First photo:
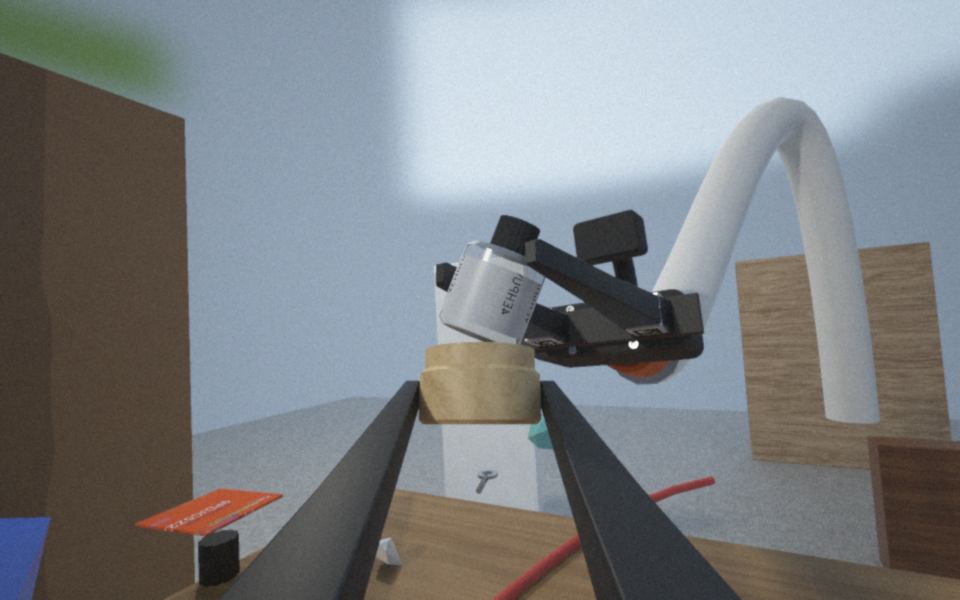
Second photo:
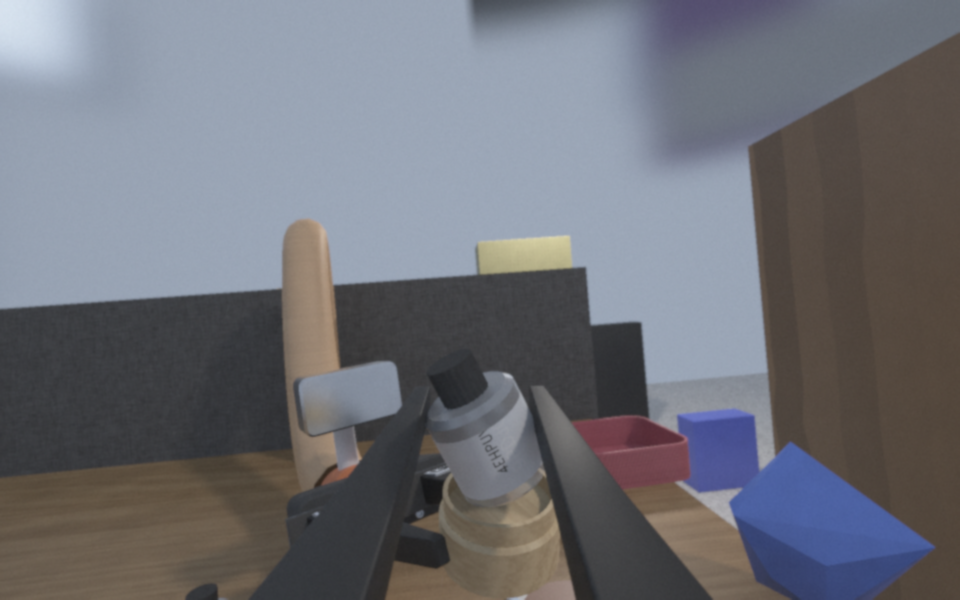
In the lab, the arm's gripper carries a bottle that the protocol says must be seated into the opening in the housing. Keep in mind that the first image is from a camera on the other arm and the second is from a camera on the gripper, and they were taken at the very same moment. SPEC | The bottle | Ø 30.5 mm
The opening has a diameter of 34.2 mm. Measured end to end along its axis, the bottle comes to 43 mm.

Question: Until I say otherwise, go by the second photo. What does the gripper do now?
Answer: Tilt the bottle's rear end 25.8 degrees right, pivoting on its leading end. Move the bottle 3 mm left and 2 mm farther from the camera. Then slide it straight in.
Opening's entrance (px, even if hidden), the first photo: (480, 351)
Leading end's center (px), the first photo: (476, 336)
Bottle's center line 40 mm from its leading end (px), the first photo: (517, 231)
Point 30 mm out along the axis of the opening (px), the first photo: (480, 268)
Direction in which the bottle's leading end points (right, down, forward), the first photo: [-0.36, 0.93, -0.01]
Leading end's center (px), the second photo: (508, 475)
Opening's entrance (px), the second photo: (499, 487)
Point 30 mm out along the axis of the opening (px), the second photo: (500, 402)
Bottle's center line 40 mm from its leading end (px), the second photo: (452, 369)
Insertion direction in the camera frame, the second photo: [0.00, 0.98, 0.20]
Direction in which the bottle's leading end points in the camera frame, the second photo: [0.44, 0.88, 0.18]
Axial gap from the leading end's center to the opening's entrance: 6 mm
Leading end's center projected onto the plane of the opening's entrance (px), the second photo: (508, 491)
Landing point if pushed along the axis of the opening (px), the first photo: (476, 352)
